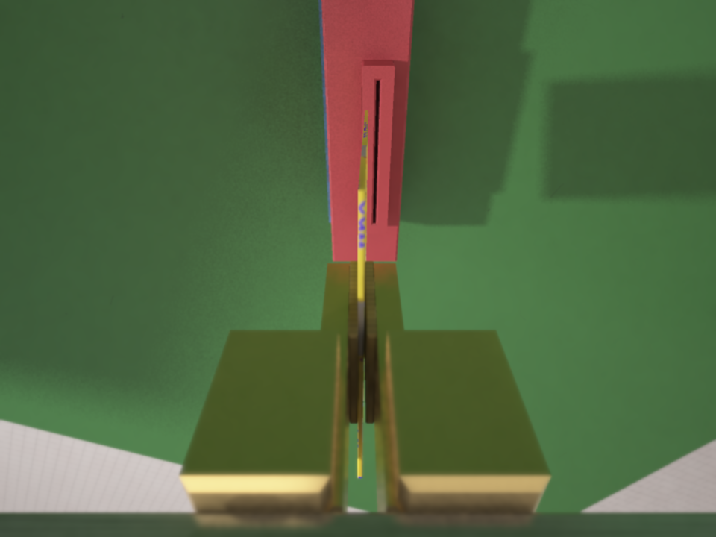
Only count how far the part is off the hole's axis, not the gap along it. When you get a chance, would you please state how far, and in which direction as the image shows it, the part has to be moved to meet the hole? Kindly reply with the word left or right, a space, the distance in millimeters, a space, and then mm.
right 4.3 mm
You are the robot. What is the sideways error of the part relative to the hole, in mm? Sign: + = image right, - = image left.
-4.3 mm
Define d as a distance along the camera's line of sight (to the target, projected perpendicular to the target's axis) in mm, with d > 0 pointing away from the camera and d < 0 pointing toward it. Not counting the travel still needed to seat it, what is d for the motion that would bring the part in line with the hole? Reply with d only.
-3.8
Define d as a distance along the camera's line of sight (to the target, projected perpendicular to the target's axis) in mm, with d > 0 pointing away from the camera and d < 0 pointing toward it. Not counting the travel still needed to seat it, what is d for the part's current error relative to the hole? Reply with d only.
3.8
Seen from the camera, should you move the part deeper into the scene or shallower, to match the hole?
Shallower
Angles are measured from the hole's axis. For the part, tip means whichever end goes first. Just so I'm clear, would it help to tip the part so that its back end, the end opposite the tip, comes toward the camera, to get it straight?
No
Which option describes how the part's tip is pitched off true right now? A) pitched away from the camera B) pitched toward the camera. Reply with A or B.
A
